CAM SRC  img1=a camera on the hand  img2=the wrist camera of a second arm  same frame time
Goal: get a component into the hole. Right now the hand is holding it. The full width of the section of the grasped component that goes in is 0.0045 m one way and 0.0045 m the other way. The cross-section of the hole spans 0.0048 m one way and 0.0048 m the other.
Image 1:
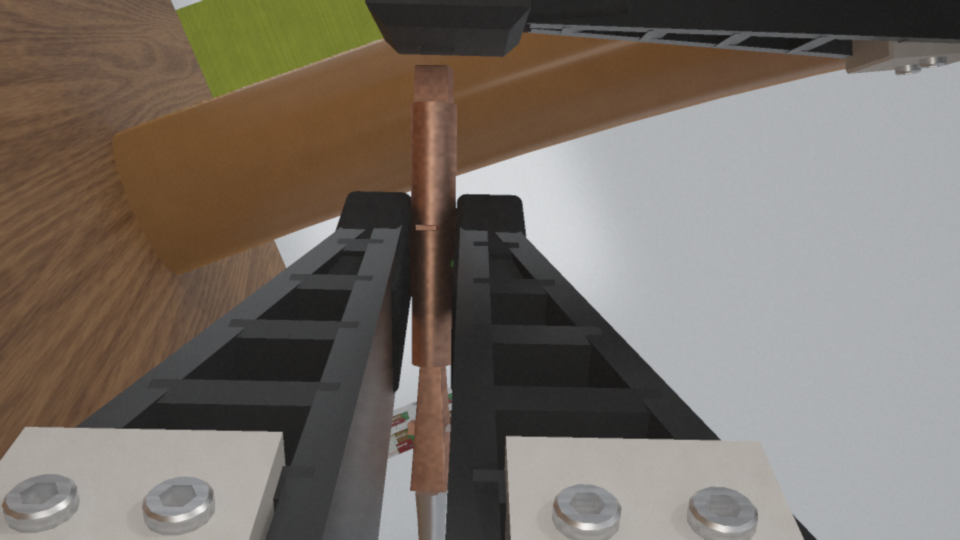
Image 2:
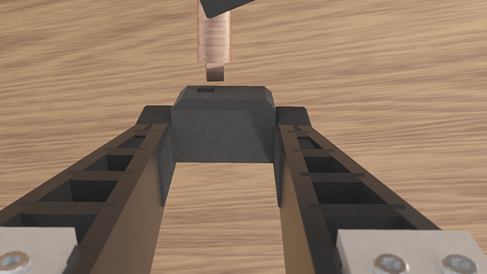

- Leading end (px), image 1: (434, 67)
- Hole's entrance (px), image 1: (436, 49)
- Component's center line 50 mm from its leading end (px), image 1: (432, 438)
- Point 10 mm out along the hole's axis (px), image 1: (435, 123)
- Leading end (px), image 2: (214, 79)
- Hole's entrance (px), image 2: (205, 90)
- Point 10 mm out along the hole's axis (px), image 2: (204, 52)
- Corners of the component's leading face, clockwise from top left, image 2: (205, 77), (222, 77), (223, 81), (206, 81)
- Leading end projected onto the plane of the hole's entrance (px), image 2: (214, 90)
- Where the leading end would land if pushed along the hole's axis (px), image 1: (434, 46)
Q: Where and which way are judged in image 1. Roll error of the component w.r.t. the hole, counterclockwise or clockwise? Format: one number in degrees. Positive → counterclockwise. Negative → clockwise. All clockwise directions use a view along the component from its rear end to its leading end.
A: 8
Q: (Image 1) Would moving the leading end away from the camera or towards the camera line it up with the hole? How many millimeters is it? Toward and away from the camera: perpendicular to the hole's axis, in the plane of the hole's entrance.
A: Away, 2.5 mm
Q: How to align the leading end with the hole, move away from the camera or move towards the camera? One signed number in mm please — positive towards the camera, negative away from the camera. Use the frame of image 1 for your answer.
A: -2.5
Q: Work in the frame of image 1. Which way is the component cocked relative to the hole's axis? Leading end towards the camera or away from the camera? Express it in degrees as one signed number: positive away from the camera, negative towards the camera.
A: 0
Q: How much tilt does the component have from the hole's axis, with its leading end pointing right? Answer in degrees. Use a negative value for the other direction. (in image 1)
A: -1
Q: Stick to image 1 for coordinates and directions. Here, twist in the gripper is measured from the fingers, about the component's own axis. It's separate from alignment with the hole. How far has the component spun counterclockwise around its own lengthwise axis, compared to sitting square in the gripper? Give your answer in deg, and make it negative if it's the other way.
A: 8
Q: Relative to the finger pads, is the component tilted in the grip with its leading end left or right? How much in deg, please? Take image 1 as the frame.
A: Left, 1 degree
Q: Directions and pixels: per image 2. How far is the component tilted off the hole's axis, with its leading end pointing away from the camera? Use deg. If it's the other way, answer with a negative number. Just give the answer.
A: 1
